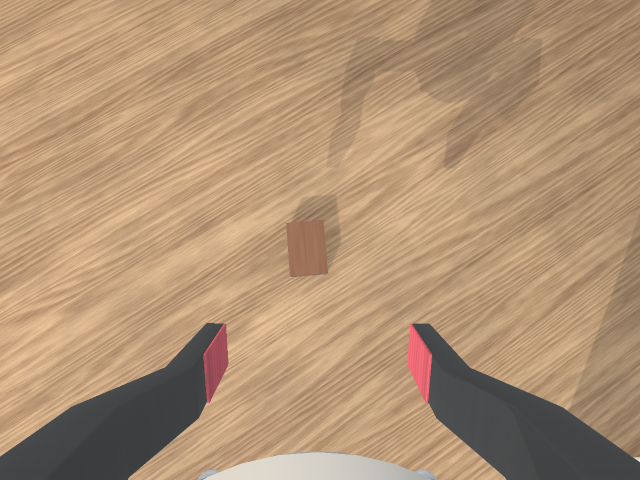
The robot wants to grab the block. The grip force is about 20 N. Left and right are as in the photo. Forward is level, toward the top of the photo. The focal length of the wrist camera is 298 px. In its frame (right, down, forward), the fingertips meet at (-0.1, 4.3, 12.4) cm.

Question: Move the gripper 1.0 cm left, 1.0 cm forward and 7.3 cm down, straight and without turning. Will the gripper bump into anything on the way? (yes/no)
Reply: no
